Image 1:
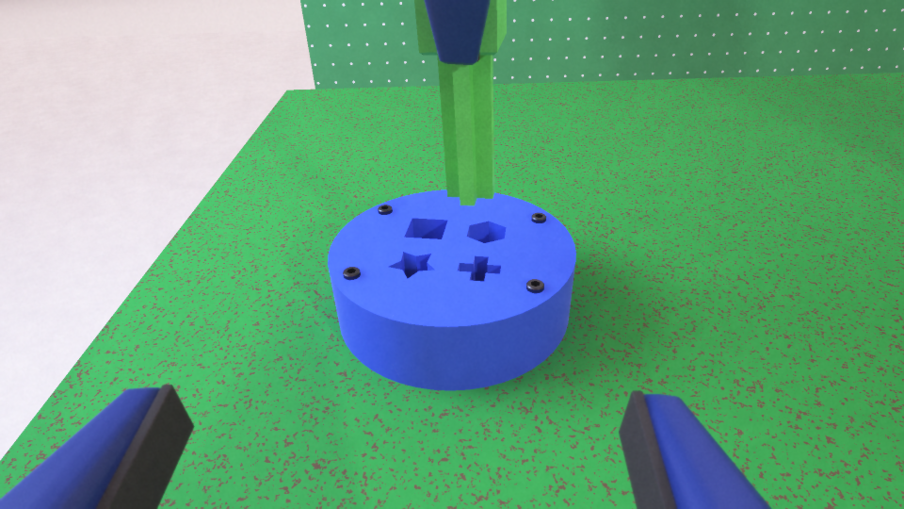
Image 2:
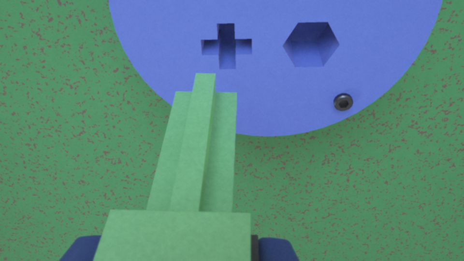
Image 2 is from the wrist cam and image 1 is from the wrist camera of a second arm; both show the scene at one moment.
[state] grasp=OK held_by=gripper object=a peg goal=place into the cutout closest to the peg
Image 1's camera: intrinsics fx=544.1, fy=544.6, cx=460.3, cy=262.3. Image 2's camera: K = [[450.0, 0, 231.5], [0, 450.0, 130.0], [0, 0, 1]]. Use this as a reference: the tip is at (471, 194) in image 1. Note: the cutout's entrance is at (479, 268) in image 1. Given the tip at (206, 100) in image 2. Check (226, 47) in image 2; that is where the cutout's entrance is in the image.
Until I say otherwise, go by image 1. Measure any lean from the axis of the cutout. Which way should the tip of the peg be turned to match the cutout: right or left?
Left

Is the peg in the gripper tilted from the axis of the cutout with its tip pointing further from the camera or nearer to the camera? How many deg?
further, 0.2 degrees

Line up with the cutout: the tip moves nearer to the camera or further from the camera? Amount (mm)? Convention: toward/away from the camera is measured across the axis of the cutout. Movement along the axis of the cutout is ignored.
further, 3.8 mm

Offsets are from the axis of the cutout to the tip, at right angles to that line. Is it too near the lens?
Yes
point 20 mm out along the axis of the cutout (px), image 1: (479, 224)
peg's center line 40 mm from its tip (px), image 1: (466, 80)
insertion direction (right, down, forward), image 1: [0.02, 0.82, 0.57]
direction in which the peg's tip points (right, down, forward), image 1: [0.05, 0.82, 0.57]
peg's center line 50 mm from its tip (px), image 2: (185, 250)
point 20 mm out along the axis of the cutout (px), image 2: (224, 78)
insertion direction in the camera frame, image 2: [0.02, -0.61, 0.79]
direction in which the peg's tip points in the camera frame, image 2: [0.03, -0.59, 0.81]
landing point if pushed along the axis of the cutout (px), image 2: (213, 40)
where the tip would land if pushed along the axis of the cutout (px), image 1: (472, 274)

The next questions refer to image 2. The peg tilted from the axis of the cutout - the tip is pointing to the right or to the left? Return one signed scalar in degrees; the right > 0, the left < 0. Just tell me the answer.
0.7
